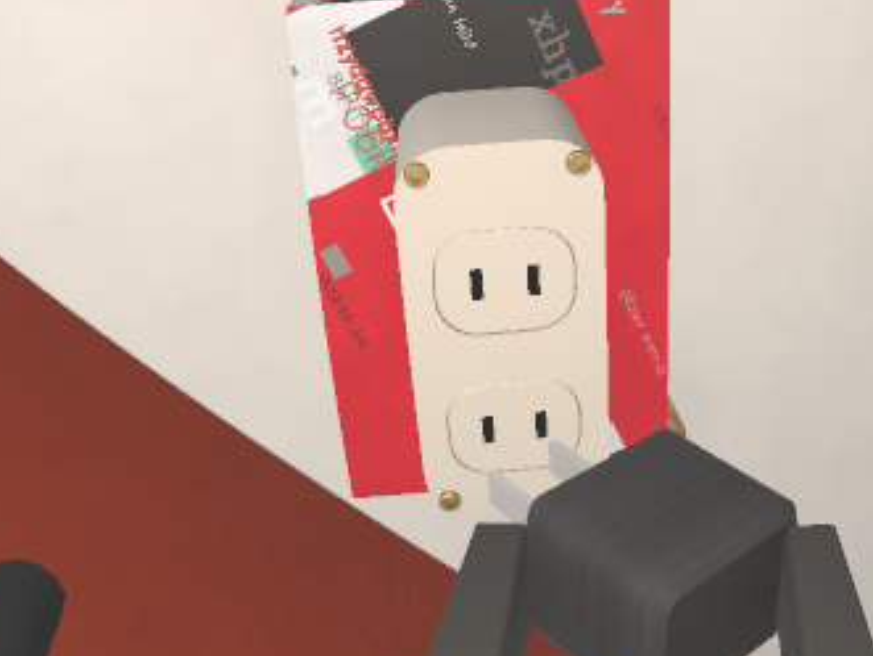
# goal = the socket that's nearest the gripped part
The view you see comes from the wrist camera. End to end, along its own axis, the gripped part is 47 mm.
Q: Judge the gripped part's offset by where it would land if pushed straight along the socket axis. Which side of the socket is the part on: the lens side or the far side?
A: the far side
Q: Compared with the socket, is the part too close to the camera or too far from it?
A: Too far
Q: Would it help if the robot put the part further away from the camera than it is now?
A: No
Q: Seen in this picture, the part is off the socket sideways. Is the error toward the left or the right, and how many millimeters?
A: Toward the left, 3.2 mm
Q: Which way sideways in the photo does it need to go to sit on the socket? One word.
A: right
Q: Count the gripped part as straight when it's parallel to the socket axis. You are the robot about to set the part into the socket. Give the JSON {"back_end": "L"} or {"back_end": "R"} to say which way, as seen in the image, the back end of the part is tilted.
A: {"back_end": "R"}
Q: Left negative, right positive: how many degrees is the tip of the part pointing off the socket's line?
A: -32°
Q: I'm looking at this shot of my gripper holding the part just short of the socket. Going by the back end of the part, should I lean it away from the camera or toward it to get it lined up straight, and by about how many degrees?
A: Toward the camera, 6°
